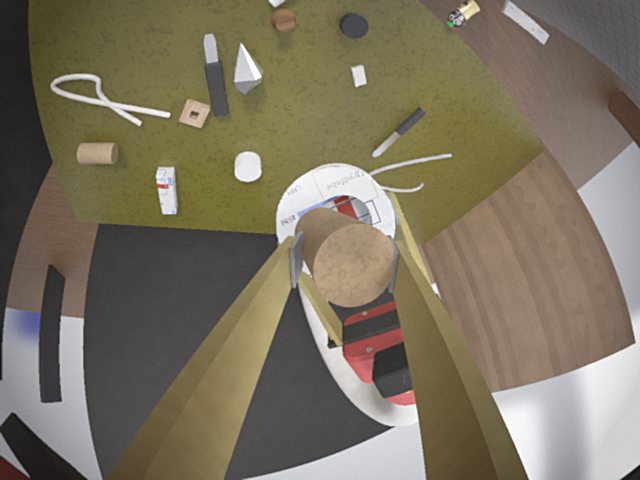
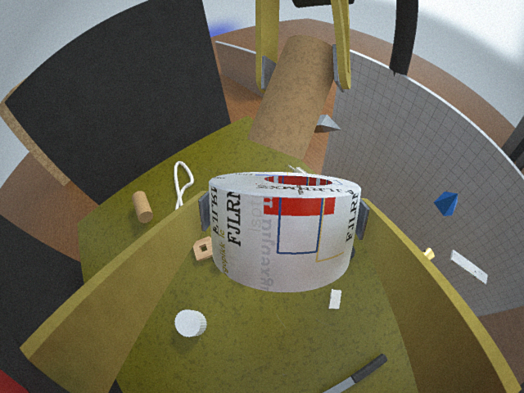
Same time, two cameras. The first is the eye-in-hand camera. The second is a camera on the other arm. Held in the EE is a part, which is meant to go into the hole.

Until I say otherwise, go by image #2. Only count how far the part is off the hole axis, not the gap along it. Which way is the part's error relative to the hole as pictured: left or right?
Left
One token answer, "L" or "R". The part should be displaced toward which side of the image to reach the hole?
R
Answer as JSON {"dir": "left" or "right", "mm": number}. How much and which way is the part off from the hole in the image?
{"dir": "left", "mm": 12}
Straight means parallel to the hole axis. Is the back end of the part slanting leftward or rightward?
It slants rightward.
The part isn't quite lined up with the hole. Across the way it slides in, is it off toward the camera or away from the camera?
away
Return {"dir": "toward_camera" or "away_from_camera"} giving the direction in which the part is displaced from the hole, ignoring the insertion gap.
{"dir": "away_from_camera"}
